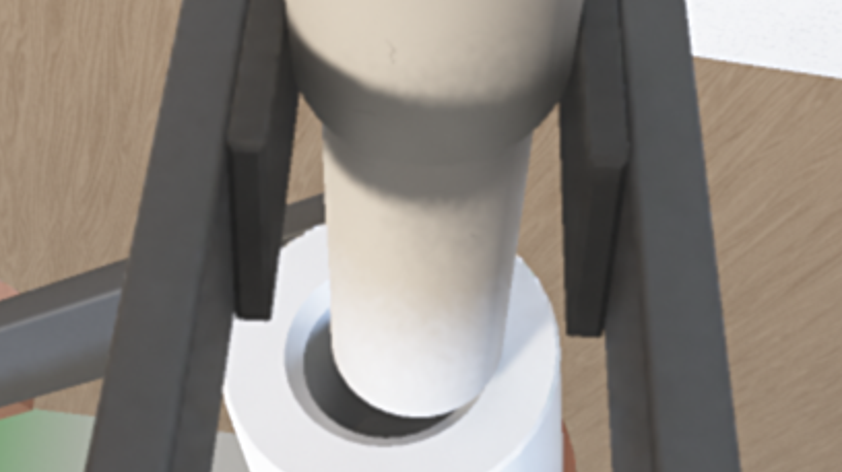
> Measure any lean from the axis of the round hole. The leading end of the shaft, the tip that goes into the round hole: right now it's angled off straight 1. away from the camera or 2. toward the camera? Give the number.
1
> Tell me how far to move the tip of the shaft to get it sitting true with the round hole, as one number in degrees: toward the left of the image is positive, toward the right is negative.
-5°
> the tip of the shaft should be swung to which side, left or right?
right
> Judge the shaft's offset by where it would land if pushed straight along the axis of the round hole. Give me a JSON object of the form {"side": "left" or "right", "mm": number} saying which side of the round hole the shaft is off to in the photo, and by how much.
{"side": "right", "mm": 2.7}
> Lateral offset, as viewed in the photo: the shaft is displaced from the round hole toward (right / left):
Right
